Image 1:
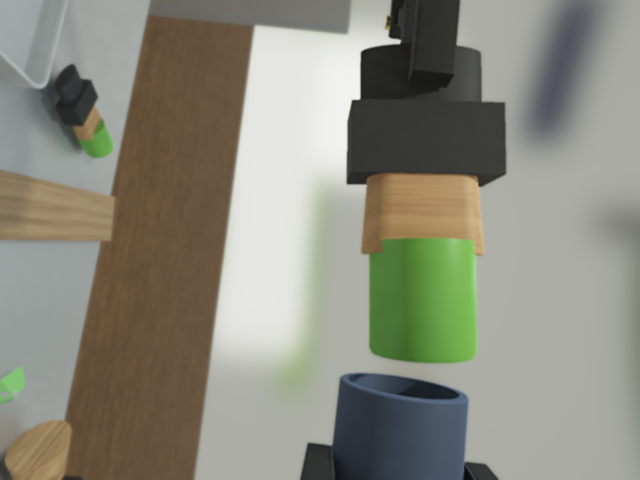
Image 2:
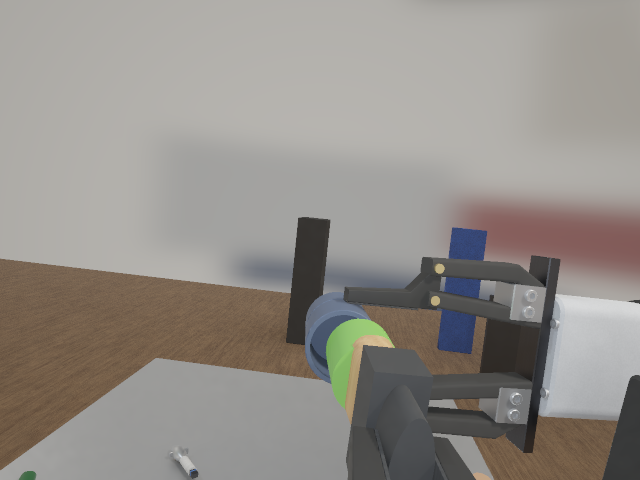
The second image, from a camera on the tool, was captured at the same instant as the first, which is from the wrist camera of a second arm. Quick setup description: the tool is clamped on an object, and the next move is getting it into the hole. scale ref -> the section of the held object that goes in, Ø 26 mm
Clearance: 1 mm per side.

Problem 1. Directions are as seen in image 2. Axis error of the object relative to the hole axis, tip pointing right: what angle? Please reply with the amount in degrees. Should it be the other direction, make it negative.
-0.1
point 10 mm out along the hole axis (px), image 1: (406, 345)
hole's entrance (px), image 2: (343, 348)
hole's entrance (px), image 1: (402, 385)
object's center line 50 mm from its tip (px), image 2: (384, 417)
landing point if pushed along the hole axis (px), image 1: (418, 390)
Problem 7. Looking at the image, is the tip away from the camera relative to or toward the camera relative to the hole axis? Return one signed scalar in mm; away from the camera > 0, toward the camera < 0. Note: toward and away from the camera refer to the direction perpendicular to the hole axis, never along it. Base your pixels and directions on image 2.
-0.5
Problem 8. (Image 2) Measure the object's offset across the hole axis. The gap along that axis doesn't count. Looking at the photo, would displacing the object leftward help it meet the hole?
Yes
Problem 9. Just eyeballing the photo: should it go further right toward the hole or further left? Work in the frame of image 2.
It should go further left.
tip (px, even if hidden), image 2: (357, 348)
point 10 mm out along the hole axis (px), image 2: (345, 355)
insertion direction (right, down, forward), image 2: [-0.03, -0.04, 1.00]
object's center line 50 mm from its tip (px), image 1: (420, 155)
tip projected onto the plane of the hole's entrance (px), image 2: (355, 342)
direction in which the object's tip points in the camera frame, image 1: [-0.02, 1.00, -0.08]
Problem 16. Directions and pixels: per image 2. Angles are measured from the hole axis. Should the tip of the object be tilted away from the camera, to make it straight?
Yes
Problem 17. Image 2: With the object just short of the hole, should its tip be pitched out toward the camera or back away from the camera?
Back away from the camera
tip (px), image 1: (421, 353)
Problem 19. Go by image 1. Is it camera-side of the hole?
Yes.
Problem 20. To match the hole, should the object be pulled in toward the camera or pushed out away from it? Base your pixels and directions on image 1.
Pushed out
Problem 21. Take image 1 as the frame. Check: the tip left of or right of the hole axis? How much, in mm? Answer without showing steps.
right, 3.9 mm
